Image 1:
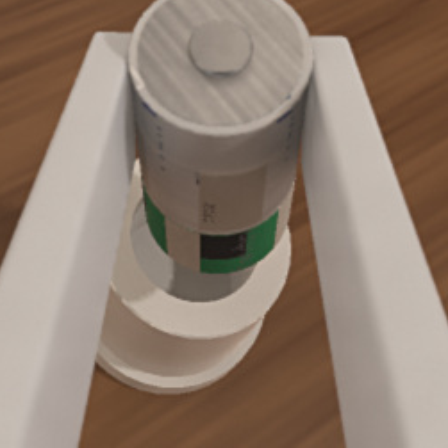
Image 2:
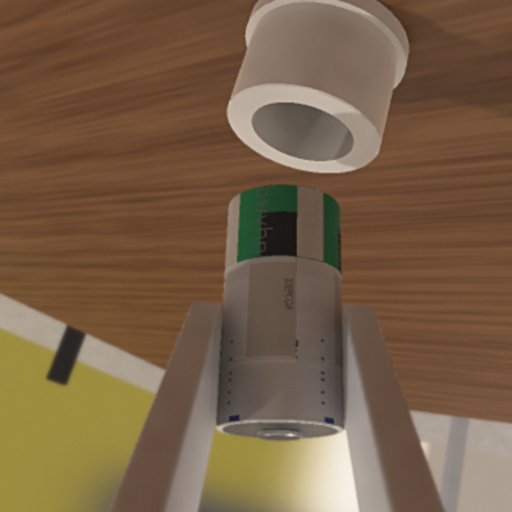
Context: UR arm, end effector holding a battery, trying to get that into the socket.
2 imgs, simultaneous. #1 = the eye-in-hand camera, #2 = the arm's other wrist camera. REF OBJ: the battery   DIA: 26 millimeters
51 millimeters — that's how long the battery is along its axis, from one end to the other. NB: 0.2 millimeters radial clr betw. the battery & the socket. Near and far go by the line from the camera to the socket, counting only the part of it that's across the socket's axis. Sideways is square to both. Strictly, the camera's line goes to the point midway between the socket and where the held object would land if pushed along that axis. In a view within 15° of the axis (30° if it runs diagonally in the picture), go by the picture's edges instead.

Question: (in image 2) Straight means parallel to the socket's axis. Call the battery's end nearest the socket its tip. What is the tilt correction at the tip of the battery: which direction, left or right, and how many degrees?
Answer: Right, 13°
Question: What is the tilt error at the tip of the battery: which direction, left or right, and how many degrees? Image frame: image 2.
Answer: Left, 13°
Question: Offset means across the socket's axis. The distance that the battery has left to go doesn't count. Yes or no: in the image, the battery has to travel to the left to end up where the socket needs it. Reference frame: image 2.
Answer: Yes
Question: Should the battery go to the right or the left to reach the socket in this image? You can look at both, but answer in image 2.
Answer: The left
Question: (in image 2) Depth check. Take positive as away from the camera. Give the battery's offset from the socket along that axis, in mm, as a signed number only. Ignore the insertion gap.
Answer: -3.6
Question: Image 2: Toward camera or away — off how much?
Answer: 3.6 mm toward the camera.
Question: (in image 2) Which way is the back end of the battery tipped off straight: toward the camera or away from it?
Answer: The back end is tipped toward the camera.
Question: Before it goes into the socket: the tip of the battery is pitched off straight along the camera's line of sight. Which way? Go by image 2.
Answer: Away from the lens
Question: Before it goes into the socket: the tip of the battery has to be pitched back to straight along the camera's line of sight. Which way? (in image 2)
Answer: Toward the lens
